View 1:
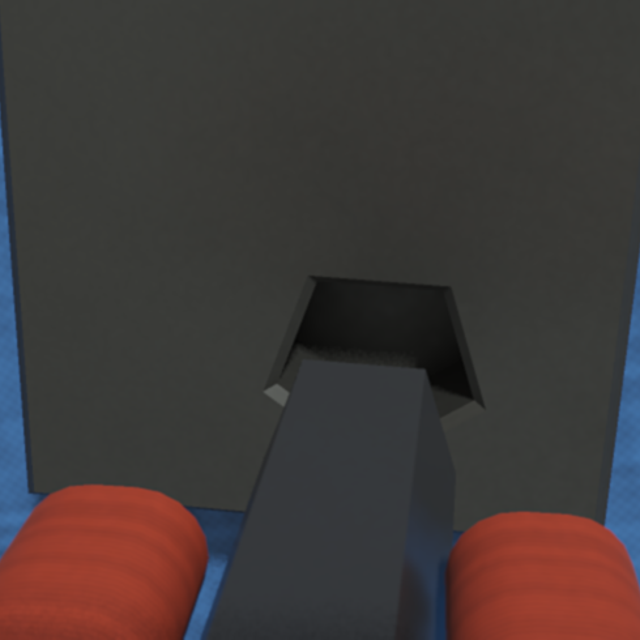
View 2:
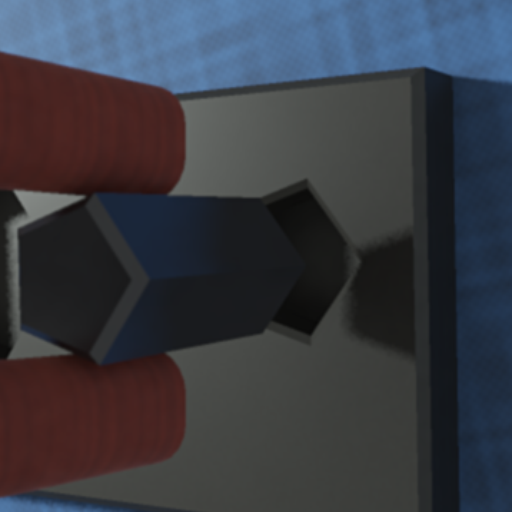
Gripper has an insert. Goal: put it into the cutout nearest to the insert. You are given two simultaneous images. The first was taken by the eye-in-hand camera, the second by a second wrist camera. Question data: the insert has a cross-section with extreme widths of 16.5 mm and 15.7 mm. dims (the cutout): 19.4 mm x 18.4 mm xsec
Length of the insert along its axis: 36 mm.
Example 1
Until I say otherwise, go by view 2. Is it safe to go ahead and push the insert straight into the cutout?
Yes. It's lined up and straight, so push it straight in.

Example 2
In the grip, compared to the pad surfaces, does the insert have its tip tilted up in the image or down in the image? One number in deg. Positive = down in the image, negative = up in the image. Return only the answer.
-3

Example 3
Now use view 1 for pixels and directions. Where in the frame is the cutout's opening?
(375, 368)

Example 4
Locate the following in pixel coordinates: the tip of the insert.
(362, 430)

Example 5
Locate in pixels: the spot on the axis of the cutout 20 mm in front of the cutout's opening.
(347, 501)

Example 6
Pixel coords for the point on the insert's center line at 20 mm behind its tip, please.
(327, 601)

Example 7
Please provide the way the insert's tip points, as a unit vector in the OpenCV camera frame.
[0.08, -0.30, 0.95]

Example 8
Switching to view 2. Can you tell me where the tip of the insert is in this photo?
(245, 265)

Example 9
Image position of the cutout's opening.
(284, 262)

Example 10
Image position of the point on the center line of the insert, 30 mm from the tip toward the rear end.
(104, 277)

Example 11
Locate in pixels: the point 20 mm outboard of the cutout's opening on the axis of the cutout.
(207, 268)

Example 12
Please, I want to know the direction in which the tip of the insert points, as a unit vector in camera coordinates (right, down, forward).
[0.55, -0.04, 0.83]

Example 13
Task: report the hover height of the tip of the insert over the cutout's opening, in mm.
11 mm

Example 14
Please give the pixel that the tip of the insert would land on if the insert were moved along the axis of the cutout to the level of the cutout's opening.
(283, 262)

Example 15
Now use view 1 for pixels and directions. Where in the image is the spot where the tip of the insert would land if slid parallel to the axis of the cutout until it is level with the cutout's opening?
(375, 368)
